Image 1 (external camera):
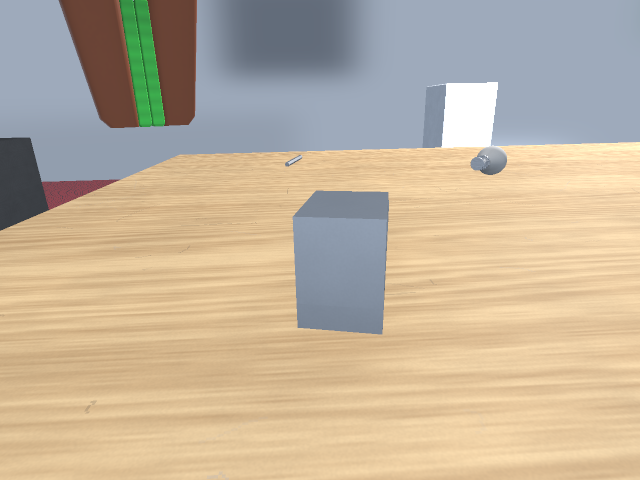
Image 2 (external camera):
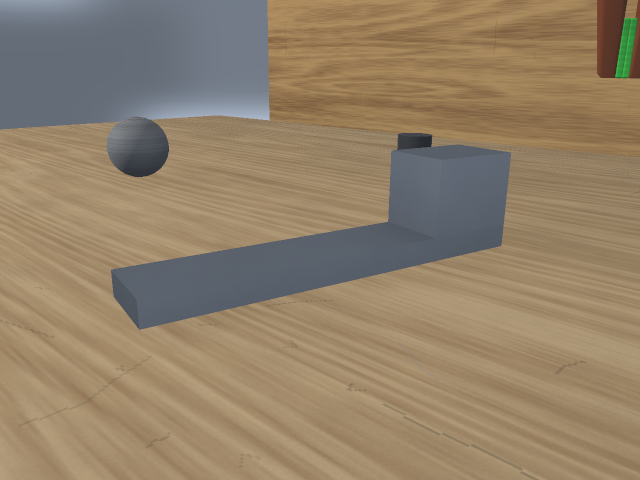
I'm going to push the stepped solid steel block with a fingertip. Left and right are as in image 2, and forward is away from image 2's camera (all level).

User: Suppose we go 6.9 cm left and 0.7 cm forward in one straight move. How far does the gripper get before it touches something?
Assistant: All the way
